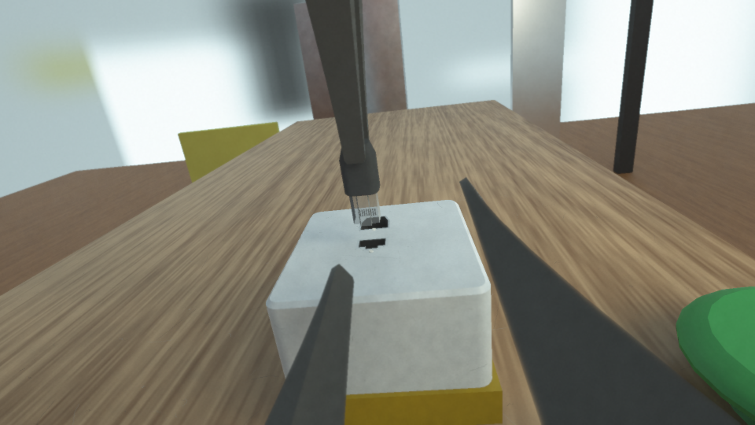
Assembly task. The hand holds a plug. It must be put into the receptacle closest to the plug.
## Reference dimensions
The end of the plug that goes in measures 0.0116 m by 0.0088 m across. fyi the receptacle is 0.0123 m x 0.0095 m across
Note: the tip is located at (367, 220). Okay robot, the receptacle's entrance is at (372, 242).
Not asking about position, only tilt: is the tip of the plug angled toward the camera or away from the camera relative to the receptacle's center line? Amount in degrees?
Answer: away, 6°
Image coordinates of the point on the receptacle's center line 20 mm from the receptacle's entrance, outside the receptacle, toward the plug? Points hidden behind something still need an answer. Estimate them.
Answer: (366, 202)
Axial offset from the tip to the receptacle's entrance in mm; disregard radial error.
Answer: 11.3 mm
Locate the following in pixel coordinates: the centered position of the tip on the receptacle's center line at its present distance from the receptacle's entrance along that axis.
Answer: (369, 220)
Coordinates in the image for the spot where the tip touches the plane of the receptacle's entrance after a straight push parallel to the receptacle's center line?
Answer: (370, 242)
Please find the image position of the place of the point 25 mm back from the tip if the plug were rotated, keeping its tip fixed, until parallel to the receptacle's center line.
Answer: (360, 166)
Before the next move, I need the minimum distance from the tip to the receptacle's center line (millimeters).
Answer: 0.9 mm
